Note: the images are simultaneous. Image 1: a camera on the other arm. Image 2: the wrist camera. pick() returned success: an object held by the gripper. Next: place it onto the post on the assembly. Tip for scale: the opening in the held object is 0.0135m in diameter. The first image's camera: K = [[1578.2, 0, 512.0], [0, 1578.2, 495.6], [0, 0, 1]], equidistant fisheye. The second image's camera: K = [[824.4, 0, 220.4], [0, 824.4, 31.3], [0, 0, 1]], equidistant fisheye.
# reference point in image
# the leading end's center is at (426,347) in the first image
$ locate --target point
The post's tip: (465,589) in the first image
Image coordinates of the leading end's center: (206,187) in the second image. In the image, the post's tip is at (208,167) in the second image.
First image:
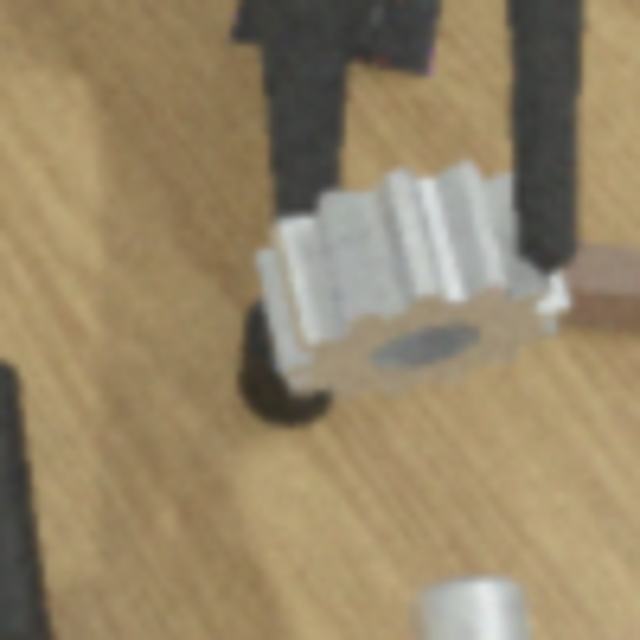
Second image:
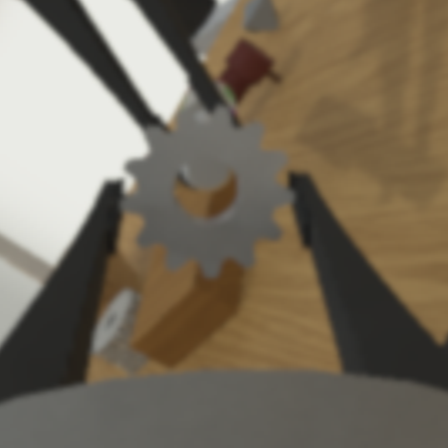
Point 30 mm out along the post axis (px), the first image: (433,346)
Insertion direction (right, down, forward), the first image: [0.14, 0.93, -0.33]
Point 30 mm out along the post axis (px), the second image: (207,194)
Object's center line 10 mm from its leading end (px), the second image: (206,190)
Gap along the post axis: 0.0294 m
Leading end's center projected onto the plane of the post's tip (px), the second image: (207,161)
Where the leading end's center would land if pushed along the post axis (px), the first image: (457,587)
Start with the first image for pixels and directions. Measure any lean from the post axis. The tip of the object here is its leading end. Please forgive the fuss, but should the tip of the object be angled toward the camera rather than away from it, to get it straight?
Yes
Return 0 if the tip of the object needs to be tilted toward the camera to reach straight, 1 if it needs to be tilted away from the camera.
0
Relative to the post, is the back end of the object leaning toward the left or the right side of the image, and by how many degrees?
Toward the left side, 6.3 degrees
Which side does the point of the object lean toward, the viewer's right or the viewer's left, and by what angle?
The viewer's right, 6.3°
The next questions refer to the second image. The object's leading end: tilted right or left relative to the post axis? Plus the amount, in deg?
Left, 0.4°
